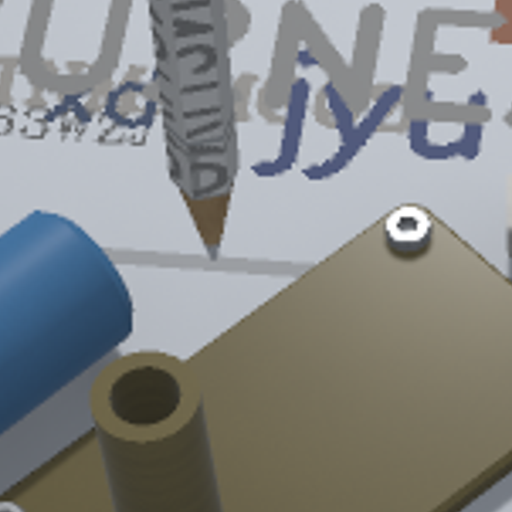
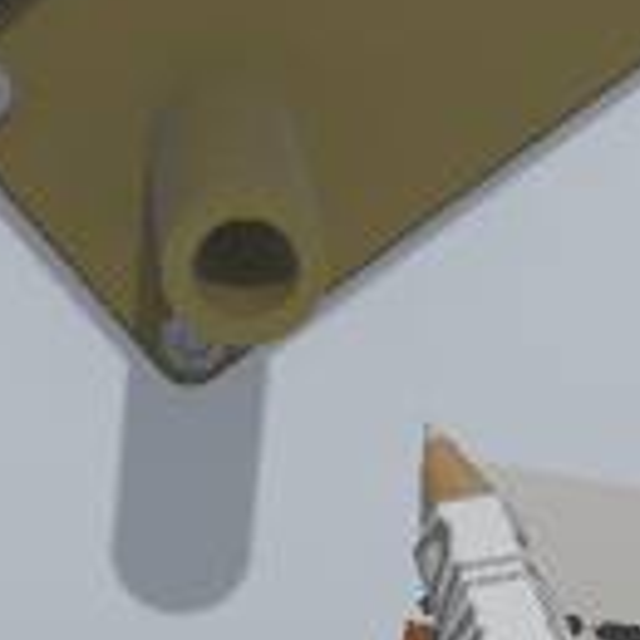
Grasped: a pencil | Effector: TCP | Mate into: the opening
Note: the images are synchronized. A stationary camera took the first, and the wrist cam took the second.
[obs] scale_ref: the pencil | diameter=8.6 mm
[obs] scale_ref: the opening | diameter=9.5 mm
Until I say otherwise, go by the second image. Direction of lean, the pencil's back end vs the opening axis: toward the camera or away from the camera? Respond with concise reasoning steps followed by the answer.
If it were straight, the pencil would be seen about 25° from end-on
It's seen about 29° from end-on
Its back end leans 29 - 25 = 4° away from the camera, so its leading end points toward the camera
=> Away
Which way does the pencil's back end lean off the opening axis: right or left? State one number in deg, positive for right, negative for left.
1
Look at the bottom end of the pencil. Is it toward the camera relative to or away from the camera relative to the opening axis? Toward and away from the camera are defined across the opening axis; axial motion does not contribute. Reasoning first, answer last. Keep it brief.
The second image: leading end at [429, 424], opening at [245, 269]
The first image: leading end at [213, 257], opening at [145, 396]
Let g be the gap along the axis, d the offset away from the second image's camera, and s the offset to the right in the second image
s ≈ 11.5 mm
In the second image it looks 14.2 mm out along the axis: 0.35 g + 0.94 d - 0.07 s = 14.2
In the first image it looks 15.3 mm out along the axis: 0.58 g - 0.81 d + 0.08 s = 15.3
Solving: g = 31.0 mm, d = 4.4 mm
=> Away
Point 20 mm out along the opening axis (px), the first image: [126, 306]
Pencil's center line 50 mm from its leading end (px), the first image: [187, 14]
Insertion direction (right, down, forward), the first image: [0.01, 0.53, 0.85]
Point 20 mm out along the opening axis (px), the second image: [261, 353]
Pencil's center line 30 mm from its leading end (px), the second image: [501, 625]
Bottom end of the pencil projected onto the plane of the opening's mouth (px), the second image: [384, 285]
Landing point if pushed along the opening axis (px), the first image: [238, 398]
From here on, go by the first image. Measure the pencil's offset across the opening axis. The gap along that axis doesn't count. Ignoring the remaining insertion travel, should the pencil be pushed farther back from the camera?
Yes.
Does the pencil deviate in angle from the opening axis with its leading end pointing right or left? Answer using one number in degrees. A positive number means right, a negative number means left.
-2
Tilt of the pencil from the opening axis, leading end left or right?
Left
